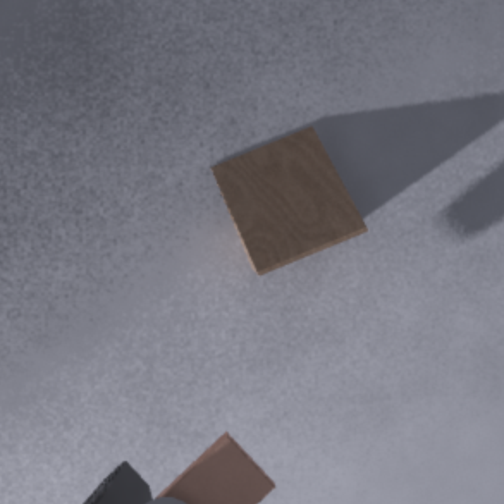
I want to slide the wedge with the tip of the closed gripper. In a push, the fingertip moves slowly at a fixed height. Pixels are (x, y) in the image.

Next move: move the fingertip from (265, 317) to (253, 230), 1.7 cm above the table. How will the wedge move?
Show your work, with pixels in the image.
In the image, it goes mostly up.
The center of mass is at (291, 212).
The push's line passes left of the center of mass.
Pushing up, left of the center of mass, turns it clockwise.
Answer: It slides, and turns clockwise by about 40° (seen from above).
